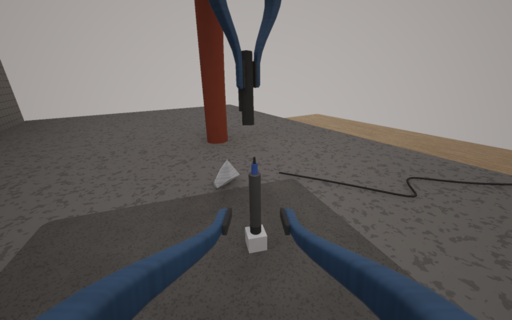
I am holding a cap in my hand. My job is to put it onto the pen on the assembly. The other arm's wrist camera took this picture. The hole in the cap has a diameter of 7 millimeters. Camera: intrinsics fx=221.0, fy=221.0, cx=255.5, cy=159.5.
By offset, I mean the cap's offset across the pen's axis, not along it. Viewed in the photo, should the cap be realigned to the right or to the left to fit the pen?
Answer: Right
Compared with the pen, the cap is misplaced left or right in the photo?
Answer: Left
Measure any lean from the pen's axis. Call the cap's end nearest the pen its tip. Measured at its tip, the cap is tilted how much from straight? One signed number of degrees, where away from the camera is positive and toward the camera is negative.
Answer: -9.4°
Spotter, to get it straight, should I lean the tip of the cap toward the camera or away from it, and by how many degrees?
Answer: Away from the camera, 9.4°
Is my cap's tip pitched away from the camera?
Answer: No.
